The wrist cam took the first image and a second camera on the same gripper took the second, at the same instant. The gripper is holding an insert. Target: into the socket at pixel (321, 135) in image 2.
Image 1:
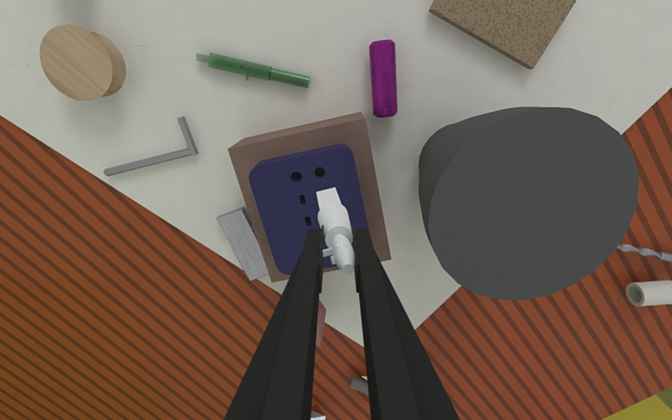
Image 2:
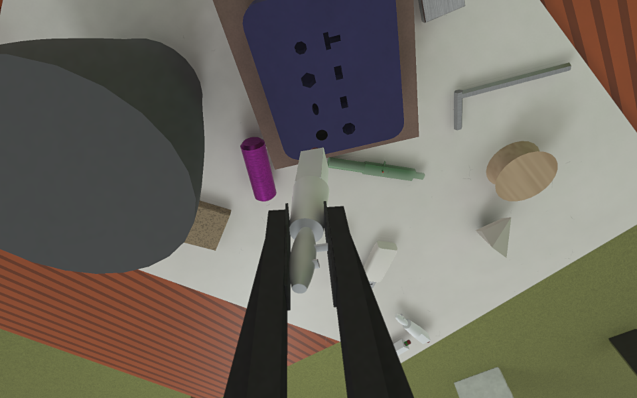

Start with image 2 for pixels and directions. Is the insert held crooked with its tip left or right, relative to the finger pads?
right
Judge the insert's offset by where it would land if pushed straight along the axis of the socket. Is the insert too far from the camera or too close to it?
Too close to the camera, by 5 mm.
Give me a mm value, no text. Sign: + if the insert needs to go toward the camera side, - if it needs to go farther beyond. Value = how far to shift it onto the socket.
-5
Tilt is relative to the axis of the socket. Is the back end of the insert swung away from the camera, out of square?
No
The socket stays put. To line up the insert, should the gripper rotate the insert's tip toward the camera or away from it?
Rotate the tip 2° toward the camera.
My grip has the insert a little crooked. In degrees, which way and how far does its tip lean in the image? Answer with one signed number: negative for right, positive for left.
-7°
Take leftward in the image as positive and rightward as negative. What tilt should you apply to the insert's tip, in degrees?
7°
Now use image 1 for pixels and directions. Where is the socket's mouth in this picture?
(319, 172)
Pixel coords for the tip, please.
(326, 194)
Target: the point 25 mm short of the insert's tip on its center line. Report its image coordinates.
(332, 214)
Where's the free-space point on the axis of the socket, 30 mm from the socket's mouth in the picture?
(317, 188)
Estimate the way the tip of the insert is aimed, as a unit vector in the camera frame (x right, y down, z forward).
[-0.12, -0.37, 0.92]
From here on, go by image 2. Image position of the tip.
(315, 152)
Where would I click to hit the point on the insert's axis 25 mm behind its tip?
(311, 187)
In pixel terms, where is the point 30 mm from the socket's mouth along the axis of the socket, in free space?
(327, 169)
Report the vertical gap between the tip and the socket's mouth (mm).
24
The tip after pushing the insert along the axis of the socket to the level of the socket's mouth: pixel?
(312, 126)
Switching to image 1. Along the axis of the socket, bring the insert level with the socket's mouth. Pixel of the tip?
(327, 180)
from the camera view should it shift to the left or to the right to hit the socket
to the left
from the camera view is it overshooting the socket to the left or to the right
to the right
